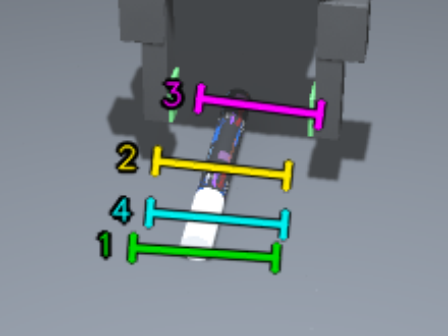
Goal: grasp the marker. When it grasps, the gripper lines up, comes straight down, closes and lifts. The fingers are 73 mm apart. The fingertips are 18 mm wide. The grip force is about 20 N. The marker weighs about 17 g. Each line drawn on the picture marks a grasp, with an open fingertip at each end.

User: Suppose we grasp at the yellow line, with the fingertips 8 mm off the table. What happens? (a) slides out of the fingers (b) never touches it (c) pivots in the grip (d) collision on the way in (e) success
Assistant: e
